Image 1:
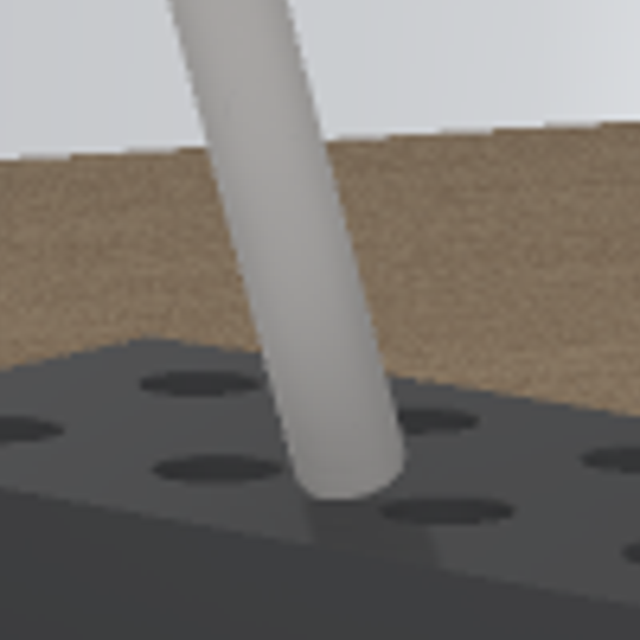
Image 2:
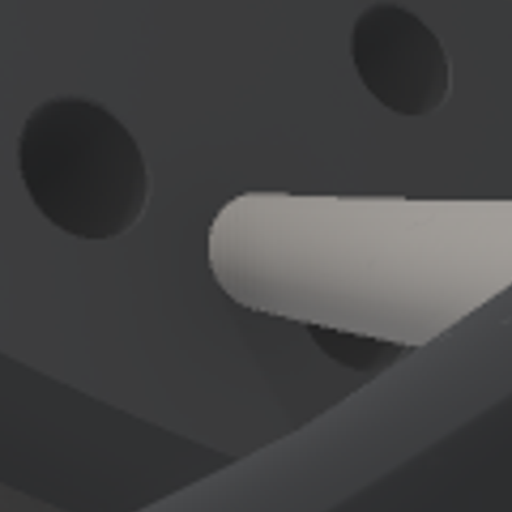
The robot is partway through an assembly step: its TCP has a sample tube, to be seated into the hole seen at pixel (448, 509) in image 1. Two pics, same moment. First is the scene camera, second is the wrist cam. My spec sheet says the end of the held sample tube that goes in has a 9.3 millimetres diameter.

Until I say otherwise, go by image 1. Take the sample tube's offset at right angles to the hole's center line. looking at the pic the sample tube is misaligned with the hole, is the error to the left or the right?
to the left

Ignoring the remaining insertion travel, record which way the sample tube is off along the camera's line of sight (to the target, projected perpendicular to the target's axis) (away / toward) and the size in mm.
Away, 6.7 mm

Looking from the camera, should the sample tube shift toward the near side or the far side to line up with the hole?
Near side

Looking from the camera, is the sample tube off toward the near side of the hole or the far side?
Far side

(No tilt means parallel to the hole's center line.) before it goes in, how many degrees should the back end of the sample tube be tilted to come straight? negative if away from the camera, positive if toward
-15°

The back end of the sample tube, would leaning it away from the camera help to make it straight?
Yes

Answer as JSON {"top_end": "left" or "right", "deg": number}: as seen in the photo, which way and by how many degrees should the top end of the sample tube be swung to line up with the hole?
{"top_end": "right", "deg": 13}

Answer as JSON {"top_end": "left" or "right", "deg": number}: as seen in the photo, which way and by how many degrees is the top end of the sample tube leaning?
{"top_end": "left", "deg": 13}

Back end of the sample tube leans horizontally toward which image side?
Left
